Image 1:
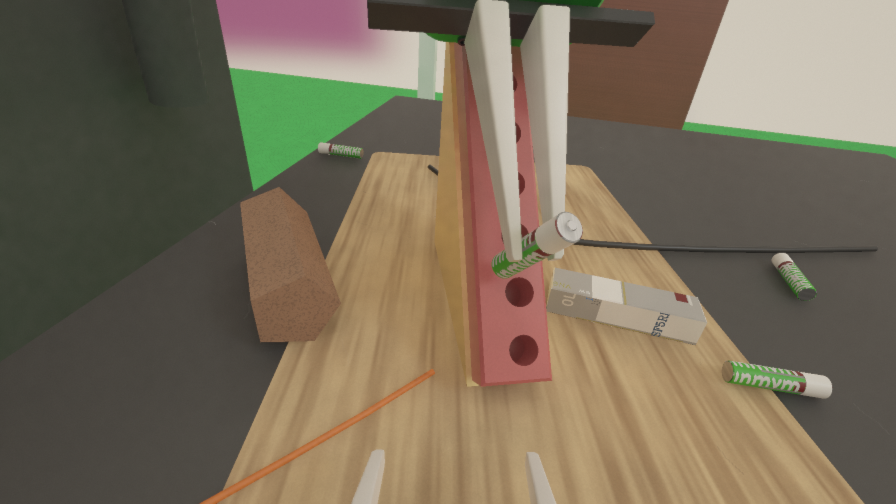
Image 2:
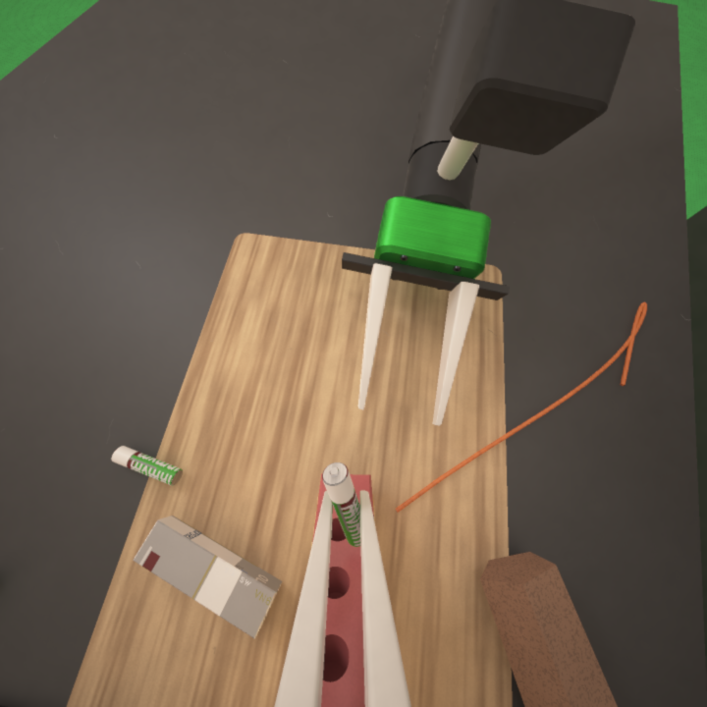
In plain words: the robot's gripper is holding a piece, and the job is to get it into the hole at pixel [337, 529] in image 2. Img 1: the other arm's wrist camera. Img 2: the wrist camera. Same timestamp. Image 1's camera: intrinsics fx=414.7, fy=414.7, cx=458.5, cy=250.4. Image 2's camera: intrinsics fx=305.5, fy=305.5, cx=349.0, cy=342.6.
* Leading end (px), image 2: (357, 534)
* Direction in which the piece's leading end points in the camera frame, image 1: [-0.39, 0.31, 0.87]
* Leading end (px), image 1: (502, 266)
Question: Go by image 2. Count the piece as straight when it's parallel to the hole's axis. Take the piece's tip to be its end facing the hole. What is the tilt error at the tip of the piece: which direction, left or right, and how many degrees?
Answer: Right, 13.2°
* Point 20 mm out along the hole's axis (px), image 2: (337, 499)
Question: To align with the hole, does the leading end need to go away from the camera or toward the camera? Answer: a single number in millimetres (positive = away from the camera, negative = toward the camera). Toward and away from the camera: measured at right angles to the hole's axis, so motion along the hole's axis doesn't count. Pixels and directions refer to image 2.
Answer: 10.1
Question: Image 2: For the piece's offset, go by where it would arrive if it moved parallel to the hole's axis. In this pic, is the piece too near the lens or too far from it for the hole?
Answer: Too near
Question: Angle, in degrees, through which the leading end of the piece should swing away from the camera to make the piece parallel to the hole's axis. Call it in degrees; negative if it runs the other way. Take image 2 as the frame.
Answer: -8.8
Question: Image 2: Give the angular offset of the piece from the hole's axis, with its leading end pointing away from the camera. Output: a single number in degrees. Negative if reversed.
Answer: 8.8
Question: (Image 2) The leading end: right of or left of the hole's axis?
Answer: Right
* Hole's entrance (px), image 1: (519, 292)
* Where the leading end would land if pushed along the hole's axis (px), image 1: (496, 269)
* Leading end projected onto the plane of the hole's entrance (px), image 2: (357, 549)
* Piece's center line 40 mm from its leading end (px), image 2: (337, 479)
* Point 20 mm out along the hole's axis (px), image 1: (536, 288)
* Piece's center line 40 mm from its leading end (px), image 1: (562, 231)
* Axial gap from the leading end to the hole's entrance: 9.7 mm
